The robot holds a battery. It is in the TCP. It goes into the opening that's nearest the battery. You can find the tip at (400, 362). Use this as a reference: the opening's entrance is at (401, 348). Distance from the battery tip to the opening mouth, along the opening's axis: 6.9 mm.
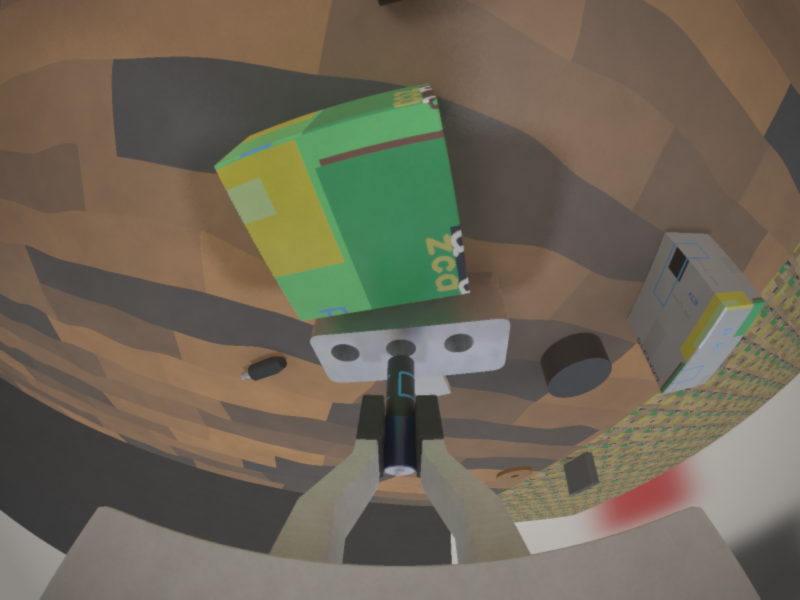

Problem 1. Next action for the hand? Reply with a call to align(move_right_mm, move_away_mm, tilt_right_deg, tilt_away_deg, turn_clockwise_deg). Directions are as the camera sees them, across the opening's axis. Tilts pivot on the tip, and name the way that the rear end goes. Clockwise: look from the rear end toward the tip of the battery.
align(0.0, 0.1, 0, 0, 0)
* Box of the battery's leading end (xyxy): [388, 354, 413, 369]
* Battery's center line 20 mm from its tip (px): (400, 407)
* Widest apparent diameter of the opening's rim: 30 px
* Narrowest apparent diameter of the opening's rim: 18 px
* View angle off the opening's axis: 52°
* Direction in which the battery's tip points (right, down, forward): [0.01, -0.69, 0.73]
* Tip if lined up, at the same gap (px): (400, 362)
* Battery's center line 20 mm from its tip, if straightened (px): (400, 407)
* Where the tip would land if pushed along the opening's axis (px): (401, 348)
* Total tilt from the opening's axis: 0°
